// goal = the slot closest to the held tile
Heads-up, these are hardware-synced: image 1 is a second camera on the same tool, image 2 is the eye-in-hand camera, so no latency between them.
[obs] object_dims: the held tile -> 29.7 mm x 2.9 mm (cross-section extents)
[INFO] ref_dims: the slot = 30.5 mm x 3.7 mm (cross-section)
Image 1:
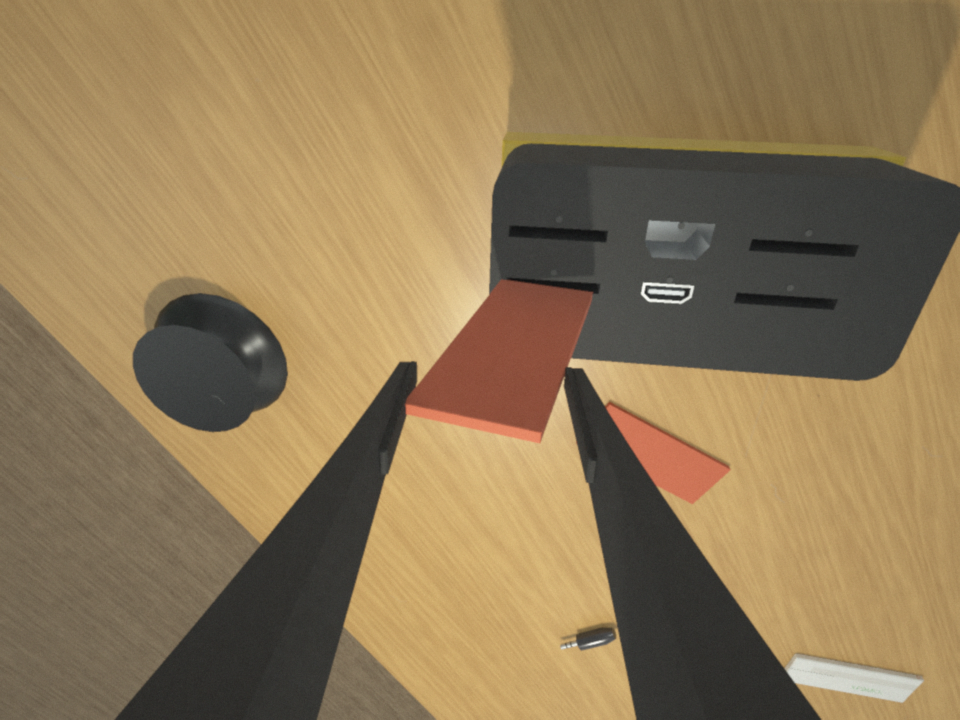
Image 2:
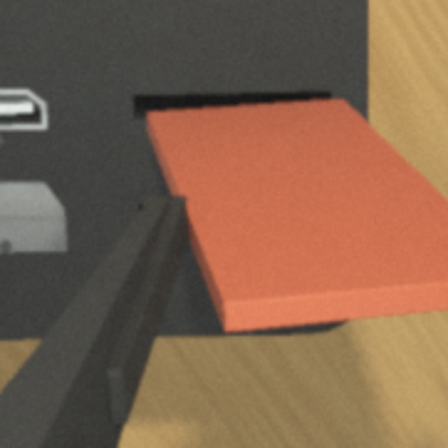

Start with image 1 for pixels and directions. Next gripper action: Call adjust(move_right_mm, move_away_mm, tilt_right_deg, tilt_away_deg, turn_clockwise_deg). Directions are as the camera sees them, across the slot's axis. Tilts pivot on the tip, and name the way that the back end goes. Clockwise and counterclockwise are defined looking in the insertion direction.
adjust(2.2, 0.6, 11, 1, 0)
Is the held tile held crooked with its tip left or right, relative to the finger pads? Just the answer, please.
right
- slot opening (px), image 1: (552, 285)
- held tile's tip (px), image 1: (545, 289)
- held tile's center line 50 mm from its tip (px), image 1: (503, 364)
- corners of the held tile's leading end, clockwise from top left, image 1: (501, 279), (592, 292), (591, 300), (500, 287)
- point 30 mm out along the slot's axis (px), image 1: (552, 326)
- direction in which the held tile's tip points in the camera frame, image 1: [0.31, -0.47, 0.83]
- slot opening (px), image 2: (232, 104)
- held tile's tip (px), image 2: (246, 115)
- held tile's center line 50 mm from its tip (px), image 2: (320, 220)
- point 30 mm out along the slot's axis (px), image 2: (224, 159)
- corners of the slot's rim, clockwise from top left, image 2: (132, 95), (332, 90), (332, 114), (133, 118)
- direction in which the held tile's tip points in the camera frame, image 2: [-0.18, -0.25, 0.95]
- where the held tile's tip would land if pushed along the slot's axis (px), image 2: (247, 107)
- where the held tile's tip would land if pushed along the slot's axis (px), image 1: (545, 284)
